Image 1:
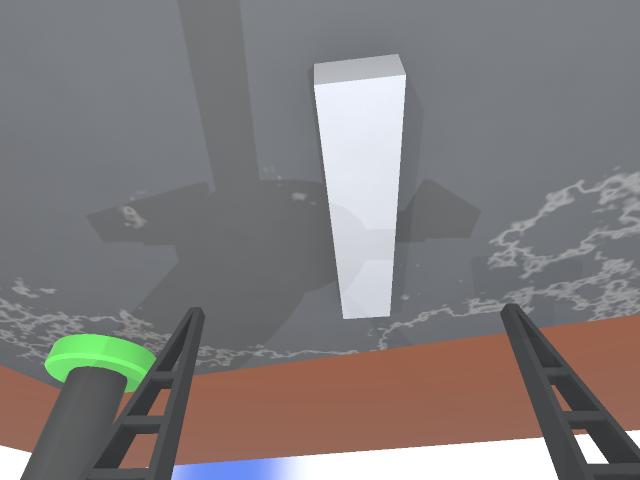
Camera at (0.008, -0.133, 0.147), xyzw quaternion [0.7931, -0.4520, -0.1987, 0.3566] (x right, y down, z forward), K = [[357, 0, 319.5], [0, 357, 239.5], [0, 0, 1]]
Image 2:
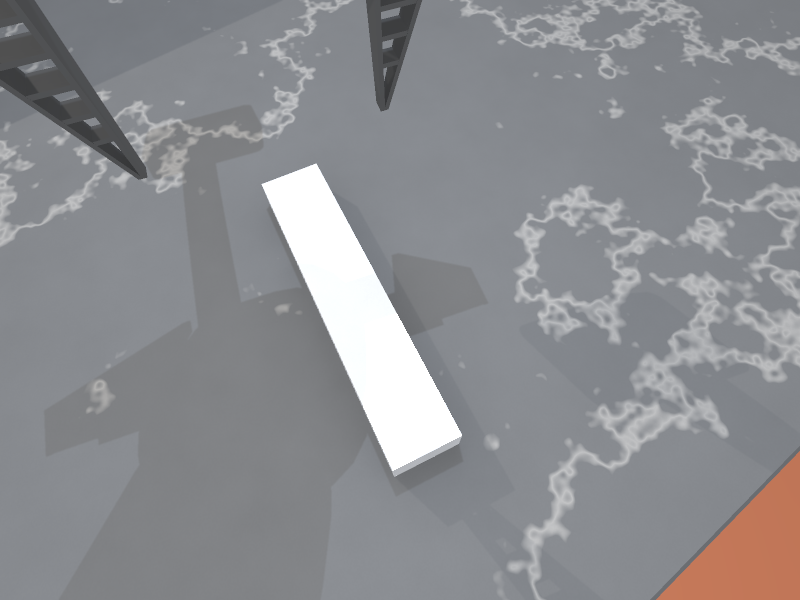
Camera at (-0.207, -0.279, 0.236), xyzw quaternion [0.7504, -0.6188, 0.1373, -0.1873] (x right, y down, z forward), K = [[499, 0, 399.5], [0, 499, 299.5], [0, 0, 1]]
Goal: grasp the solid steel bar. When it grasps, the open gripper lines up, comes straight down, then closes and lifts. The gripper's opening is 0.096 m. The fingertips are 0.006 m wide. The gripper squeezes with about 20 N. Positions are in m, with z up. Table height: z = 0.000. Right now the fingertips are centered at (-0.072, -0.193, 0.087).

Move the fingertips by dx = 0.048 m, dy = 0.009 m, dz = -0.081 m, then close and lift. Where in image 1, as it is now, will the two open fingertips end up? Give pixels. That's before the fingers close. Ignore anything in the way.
(263, 59) and (518, 56)

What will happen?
A finger catches its edge, and pushes it aside.

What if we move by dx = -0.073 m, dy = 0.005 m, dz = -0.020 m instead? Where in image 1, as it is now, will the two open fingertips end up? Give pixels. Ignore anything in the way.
(156, 340) and (354, 338)

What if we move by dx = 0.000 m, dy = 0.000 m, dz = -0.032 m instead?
(220, 238) and (473, 235)
